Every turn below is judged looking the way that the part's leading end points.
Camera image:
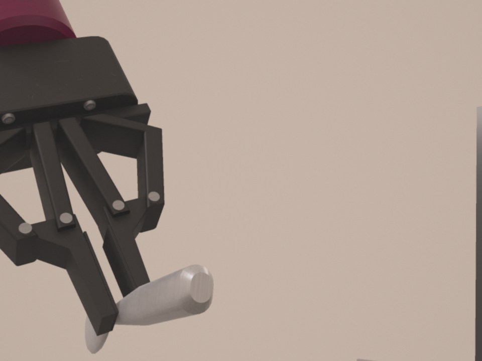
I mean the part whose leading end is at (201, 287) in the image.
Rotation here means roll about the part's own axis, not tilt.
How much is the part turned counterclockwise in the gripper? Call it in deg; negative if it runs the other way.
24
